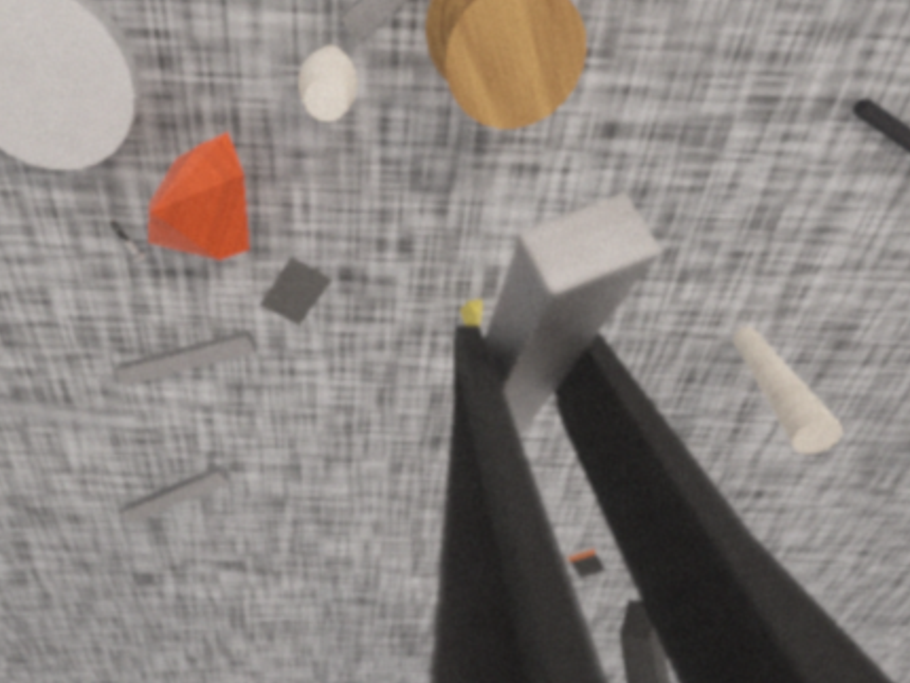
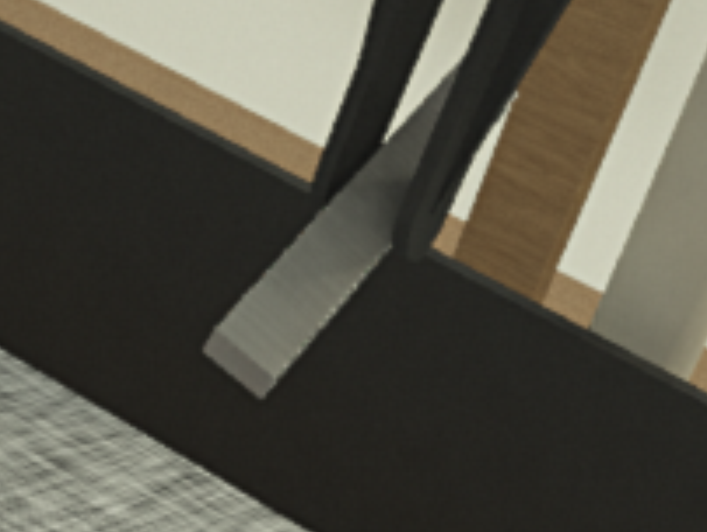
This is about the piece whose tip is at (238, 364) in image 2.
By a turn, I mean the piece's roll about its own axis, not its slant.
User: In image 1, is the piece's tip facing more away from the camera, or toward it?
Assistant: Away
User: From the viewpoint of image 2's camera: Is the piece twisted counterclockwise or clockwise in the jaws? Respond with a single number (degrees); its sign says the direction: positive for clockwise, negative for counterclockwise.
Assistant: +21
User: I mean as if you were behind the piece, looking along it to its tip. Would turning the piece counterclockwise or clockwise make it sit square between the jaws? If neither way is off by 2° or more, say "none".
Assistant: Clockwise
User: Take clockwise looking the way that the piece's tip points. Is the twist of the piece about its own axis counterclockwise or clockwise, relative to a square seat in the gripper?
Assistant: Counterclockwise
